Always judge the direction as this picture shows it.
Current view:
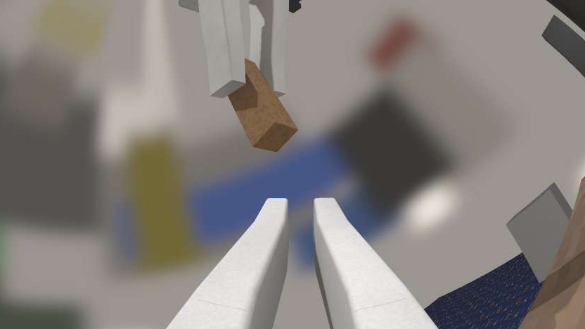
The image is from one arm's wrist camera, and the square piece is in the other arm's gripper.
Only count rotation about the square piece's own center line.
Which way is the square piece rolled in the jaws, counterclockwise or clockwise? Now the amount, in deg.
Clockwise, 8°
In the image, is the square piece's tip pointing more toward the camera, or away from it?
Toward
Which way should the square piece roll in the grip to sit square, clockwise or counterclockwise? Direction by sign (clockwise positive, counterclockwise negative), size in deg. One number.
-8
